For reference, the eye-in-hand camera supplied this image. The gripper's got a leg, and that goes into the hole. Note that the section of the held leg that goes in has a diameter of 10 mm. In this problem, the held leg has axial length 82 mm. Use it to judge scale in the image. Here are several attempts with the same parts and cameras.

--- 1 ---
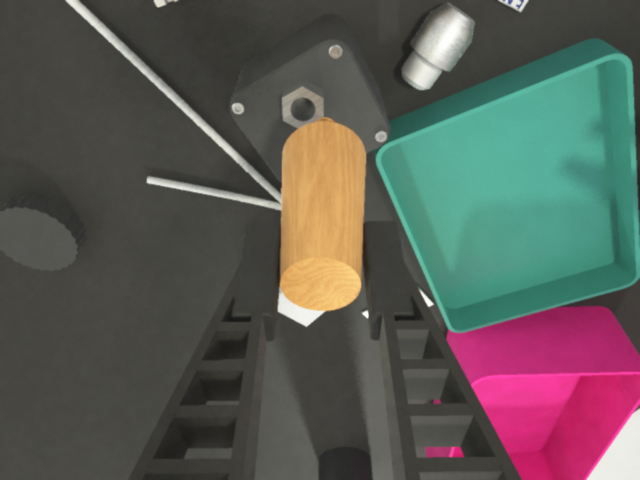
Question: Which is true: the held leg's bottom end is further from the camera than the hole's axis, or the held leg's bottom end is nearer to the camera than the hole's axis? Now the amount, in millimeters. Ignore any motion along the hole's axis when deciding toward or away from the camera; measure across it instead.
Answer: 1.2 mm further
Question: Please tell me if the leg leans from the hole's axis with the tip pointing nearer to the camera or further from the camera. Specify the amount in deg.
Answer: 4.6 deg nearer
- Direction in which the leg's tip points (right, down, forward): [0.02, -0.69, 0.72]
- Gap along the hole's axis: 14.2 mm

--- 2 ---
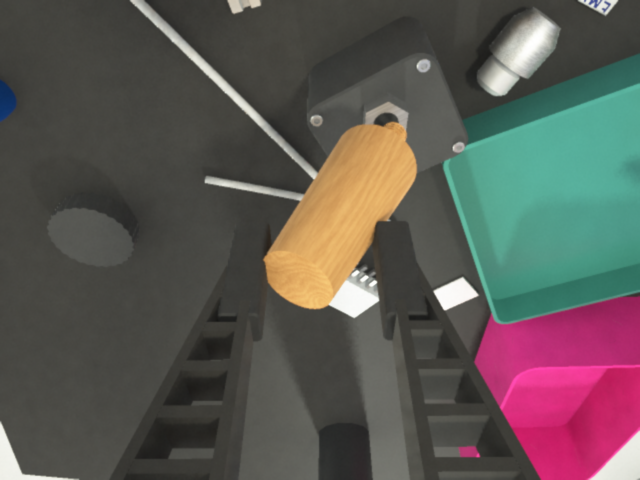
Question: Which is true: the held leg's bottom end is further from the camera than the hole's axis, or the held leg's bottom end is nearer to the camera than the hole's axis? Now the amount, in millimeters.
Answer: 2.8 mm nearer
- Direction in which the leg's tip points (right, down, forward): [0.43, -0.64, 0.64]
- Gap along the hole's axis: 12.6 mm

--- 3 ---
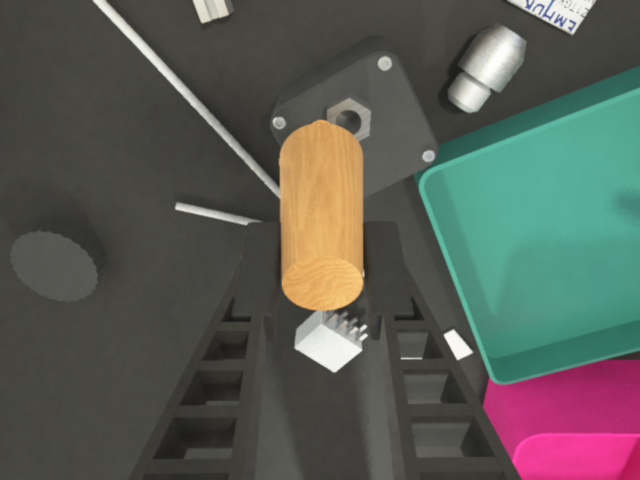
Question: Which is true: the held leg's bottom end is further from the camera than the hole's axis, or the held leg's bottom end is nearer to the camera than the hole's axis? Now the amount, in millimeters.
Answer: 3.0 mm further
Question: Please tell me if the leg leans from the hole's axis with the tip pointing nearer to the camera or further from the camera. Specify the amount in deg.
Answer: 11.0 deg nearer
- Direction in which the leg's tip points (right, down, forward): [0.00, -0.68, 0.74]
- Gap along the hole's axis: 1.0 mm

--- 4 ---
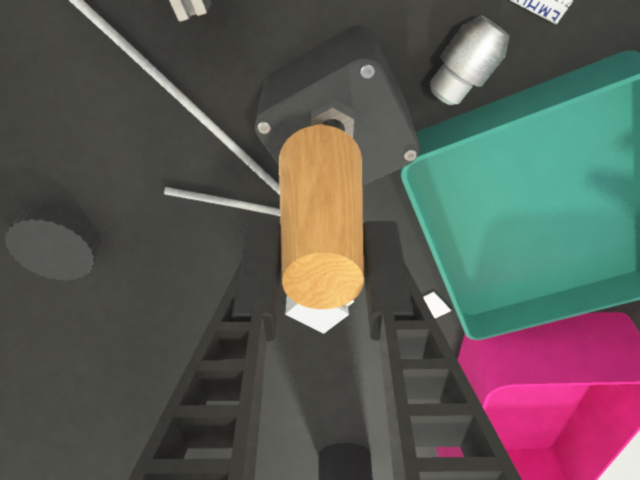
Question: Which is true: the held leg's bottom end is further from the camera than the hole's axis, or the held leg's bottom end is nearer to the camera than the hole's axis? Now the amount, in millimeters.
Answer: 0.3 mm further
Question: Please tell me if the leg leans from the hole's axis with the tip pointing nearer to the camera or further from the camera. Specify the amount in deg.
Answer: 0.7 deg further
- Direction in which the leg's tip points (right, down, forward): [-0.01, -0.65, 0.76]
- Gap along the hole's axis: 2.5 mm

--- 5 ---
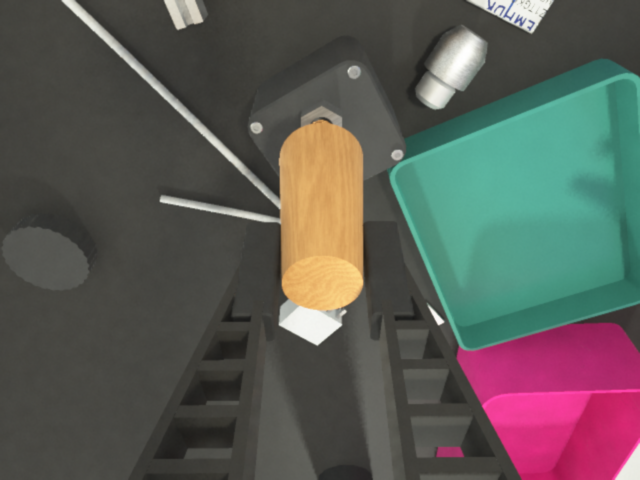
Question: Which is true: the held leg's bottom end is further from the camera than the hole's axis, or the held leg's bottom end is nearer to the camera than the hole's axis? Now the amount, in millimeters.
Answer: 4.1 mm nearer
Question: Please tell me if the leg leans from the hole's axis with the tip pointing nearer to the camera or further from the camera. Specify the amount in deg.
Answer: 5.7 deg nearer
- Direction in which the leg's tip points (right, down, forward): [0.00, -0.68, 0.74]
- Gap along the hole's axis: 11.5 mm

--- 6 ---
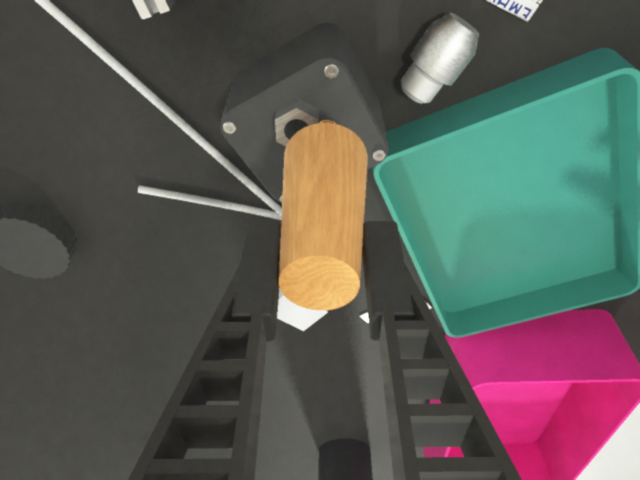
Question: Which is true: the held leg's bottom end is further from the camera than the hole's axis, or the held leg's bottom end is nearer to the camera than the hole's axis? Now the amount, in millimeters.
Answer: 0.6 mm nearer
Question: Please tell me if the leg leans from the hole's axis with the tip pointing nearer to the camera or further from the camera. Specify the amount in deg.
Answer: 0.1 deg nearer
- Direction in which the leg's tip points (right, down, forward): [0.04, -0.68, 0.74]
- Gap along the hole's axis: 0.3 mm

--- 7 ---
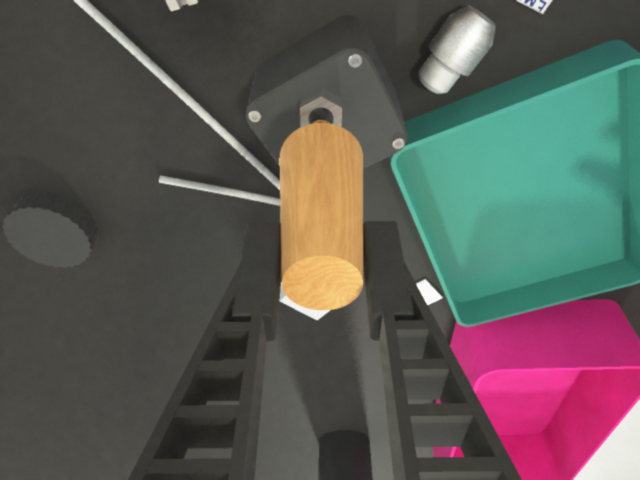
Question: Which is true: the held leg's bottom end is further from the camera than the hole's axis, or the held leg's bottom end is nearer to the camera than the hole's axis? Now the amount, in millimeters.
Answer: 0.0 mm
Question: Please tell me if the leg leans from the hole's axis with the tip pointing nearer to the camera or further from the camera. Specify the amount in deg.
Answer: 0.0 deg
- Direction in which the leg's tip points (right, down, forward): [0.00, -0.68, 0.74]
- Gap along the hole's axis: 9.5 mm

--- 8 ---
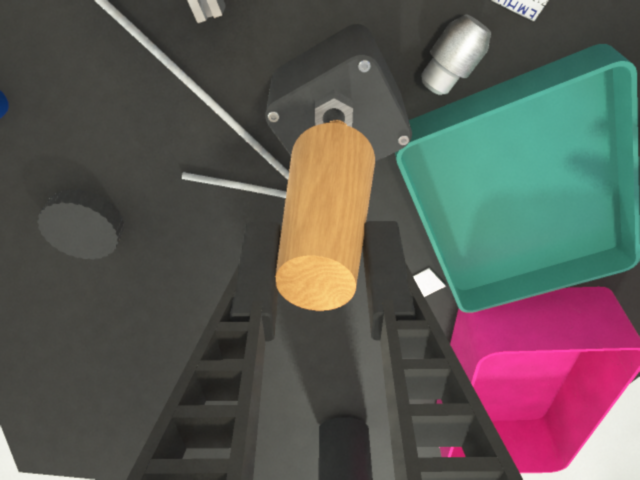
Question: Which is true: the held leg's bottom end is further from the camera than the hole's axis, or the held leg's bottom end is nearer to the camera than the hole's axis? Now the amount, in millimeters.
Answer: 10.5 mm nearer
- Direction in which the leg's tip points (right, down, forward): [0.10, -0.67, 0.73]
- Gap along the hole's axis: 29.6 mm
